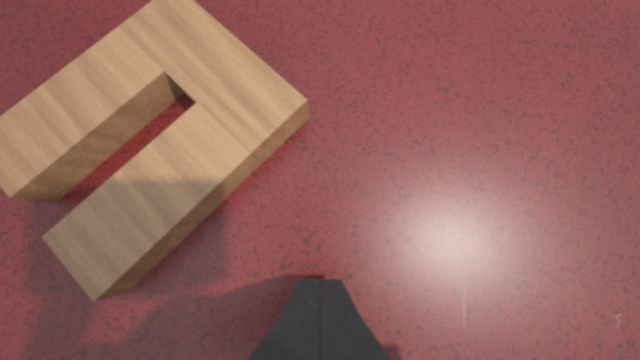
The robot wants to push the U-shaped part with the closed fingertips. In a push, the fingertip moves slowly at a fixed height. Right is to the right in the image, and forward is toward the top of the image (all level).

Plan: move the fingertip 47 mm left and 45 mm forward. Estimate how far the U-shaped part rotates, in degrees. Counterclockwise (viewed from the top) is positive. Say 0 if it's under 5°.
0

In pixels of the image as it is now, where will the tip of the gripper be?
(191, 156)

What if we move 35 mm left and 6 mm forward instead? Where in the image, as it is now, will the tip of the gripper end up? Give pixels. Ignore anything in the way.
(215, 268)
